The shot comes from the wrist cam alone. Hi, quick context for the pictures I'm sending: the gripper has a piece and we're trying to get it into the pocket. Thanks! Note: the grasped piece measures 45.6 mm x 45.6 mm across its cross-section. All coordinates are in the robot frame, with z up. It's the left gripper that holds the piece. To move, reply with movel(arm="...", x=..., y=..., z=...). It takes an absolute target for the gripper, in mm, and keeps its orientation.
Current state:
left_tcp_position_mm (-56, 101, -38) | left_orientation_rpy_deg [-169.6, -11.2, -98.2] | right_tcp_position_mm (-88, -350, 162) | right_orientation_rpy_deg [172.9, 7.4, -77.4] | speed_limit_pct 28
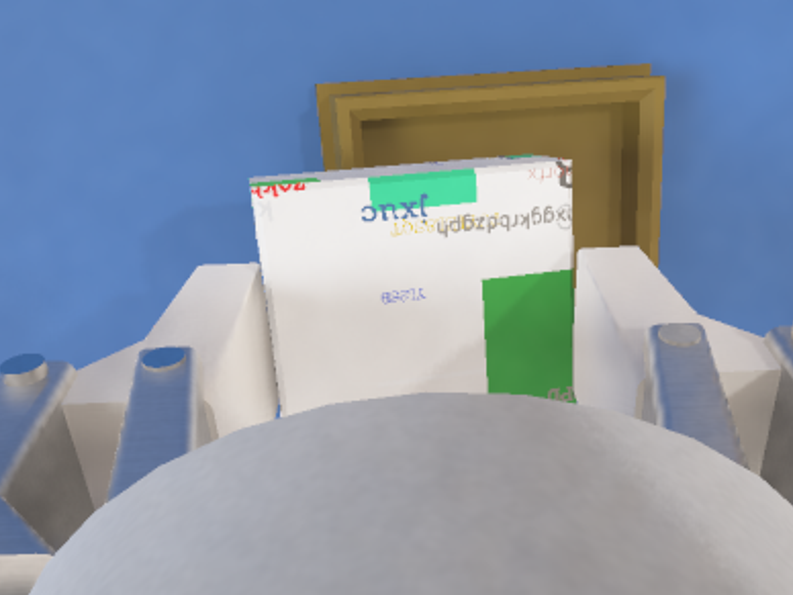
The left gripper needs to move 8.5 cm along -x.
movel(arm="left", x=-141, y=101, z=-38)
